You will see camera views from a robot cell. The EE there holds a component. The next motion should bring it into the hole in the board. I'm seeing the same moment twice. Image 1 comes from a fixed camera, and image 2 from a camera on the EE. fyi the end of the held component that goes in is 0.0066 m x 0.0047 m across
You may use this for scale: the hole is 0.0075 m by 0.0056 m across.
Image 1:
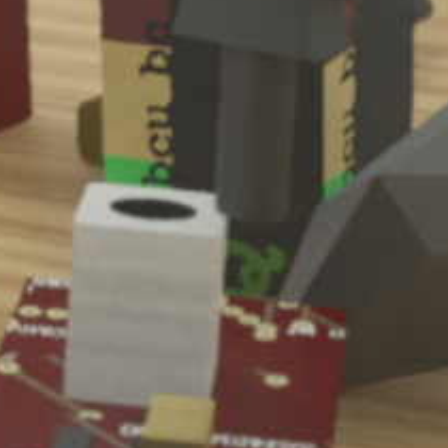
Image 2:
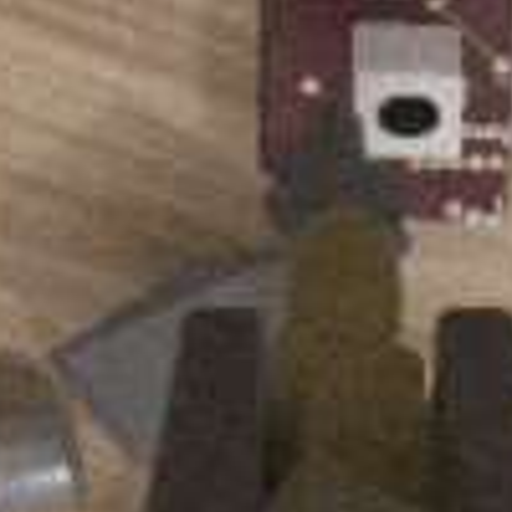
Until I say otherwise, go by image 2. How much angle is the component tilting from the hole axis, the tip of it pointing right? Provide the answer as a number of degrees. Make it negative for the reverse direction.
-1.4
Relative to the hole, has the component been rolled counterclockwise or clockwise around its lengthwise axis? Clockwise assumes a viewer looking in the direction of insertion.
clockwise
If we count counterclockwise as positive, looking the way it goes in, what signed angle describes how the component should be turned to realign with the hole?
30.5°
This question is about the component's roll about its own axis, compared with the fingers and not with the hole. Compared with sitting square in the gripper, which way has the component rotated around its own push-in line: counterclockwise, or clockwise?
It has rotated clockwise, by 30.4 degrees.
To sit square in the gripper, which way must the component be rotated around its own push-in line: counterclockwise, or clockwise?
It must be rotated counterclockwise, by 30.4 degrees.
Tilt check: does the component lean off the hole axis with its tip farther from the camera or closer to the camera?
closer
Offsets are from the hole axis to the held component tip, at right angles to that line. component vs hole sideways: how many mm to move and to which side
8.1 mm, right
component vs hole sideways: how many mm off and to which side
8.1 mm, left
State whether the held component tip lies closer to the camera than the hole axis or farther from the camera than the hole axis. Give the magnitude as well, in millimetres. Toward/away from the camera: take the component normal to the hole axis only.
farther, 0.1 mm
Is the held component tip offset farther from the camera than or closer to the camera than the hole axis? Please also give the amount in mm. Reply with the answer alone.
farther, 0.1 mm
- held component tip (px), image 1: (250, 213)
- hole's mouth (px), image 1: (153, 209)
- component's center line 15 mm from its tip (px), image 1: (261, 37)
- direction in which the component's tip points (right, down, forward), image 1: [-0.04, 0.95, 0.30]
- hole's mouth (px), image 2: (408, 116)
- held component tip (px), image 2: (337, 119)
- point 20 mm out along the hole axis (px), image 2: (412, 193)
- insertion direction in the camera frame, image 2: [0.04, -0.50, 0.87]
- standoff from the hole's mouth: 0.3 mm
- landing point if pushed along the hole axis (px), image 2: (337, 117)
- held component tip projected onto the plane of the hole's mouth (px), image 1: (250, 217)
